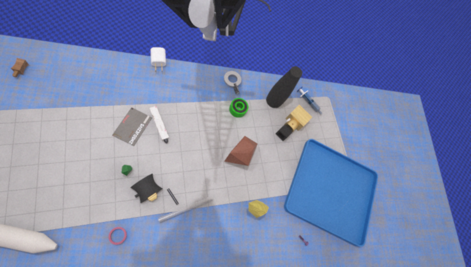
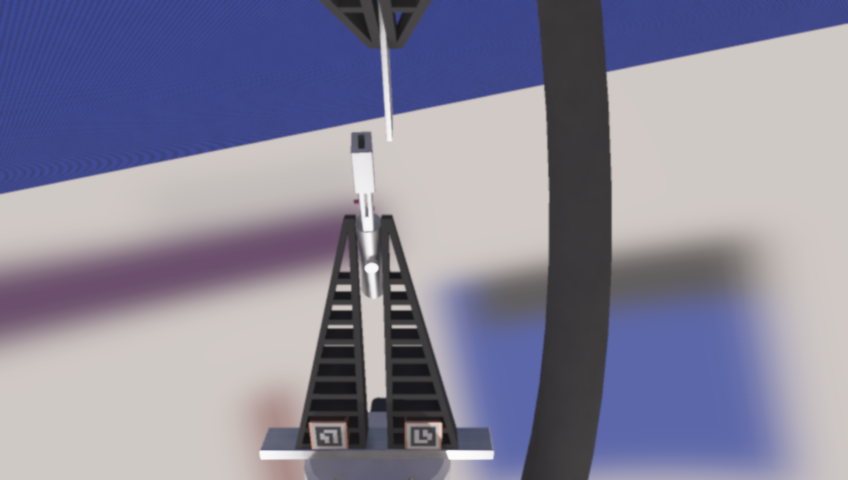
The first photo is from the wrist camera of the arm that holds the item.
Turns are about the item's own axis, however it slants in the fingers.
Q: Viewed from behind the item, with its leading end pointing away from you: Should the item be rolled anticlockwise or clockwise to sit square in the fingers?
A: Anticlockwise
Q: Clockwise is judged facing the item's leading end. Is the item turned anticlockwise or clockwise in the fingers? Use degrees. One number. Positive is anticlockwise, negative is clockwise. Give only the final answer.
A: 6
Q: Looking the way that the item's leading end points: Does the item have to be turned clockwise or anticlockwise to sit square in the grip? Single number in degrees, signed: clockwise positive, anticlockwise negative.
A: -6
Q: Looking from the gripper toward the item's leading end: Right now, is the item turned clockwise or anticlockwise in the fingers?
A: Clockwise
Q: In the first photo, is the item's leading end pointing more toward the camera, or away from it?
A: Away
